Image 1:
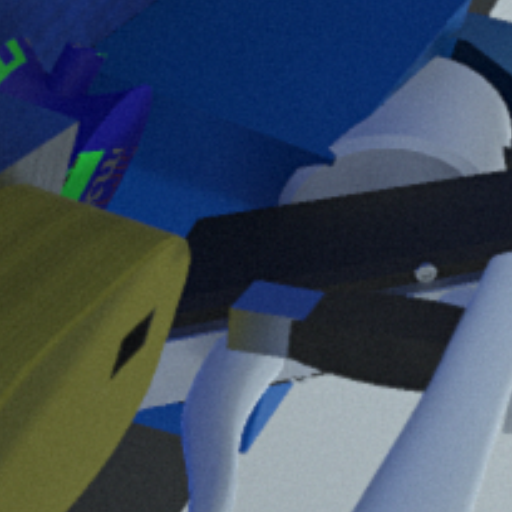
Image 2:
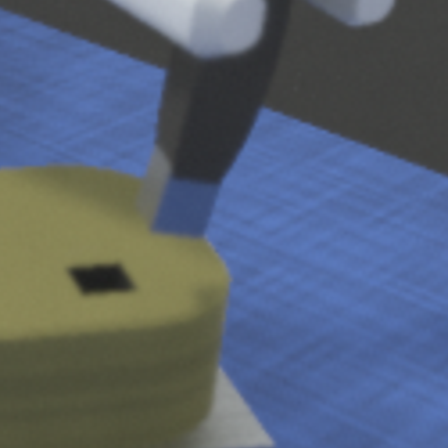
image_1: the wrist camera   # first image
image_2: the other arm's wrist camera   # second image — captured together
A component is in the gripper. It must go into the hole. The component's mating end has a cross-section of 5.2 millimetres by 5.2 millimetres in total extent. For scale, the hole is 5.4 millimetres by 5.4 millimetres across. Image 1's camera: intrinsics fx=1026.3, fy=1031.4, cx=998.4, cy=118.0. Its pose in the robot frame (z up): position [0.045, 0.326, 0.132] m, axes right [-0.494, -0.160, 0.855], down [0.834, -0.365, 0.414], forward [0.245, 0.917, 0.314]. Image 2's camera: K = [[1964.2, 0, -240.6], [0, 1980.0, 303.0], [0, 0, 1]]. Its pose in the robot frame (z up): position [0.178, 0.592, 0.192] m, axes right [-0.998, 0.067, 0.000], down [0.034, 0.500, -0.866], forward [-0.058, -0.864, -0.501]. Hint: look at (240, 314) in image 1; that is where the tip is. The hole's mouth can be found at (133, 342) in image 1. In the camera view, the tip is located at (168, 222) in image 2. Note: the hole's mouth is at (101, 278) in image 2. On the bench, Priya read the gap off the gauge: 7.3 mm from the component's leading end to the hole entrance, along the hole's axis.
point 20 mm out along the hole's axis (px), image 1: (339, 406)
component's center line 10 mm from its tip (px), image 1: (344, 331)
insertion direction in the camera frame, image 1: [-0.85, -0.41, -0.31]
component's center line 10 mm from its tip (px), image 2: (200, 127)
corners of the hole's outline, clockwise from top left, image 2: (66, 267), (119, 263), (137, 290), (83, 295)
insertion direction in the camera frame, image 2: [0.00, 0.87, 0.50]
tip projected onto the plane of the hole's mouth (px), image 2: (160, 291)
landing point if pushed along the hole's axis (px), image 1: (163, 288)
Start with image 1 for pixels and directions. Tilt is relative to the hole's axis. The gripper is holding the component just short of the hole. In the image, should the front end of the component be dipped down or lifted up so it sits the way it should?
up
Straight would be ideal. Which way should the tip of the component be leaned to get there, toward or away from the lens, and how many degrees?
Toward the lens, 6°
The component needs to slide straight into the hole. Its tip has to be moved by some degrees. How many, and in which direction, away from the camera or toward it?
6 degrees, toward the camera.
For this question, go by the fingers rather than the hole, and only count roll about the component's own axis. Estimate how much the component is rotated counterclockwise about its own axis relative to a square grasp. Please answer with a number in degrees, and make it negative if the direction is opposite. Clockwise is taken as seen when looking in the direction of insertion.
-20
